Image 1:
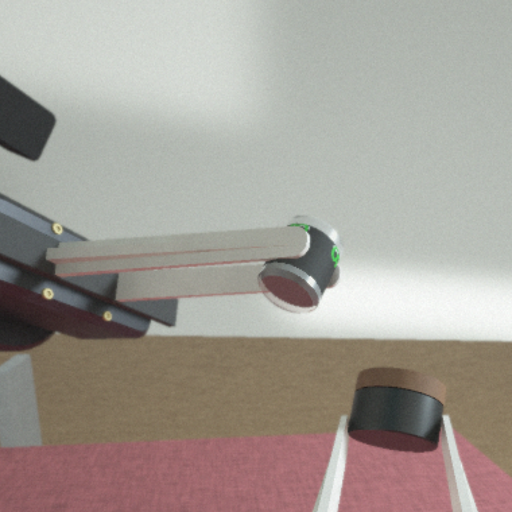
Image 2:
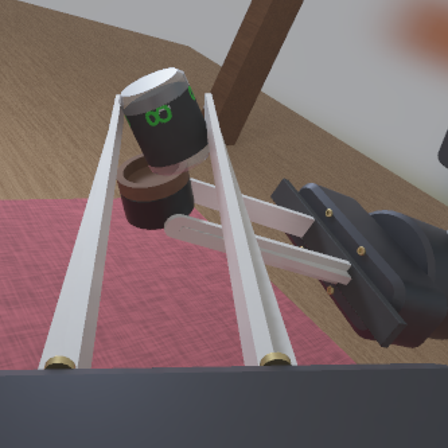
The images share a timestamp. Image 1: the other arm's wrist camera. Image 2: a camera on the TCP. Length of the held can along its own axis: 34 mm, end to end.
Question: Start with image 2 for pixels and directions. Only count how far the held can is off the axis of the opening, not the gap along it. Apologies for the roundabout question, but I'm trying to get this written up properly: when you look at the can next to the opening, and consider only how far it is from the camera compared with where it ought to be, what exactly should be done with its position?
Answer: Move it farther from the camera

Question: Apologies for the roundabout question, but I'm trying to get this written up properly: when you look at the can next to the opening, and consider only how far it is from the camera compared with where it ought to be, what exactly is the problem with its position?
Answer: It's too close to the camera

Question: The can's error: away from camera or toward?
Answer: Toward the camera.

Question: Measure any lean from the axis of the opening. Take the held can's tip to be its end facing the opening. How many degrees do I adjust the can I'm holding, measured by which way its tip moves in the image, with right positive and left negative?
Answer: -13°

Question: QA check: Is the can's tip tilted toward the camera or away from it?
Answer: The tip is tilted 6° toward the camera.

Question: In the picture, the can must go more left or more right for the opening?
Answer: More left

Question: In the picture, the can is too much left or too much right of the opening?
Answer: Too much right

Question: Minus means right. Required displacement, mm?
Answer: 14.7 mm
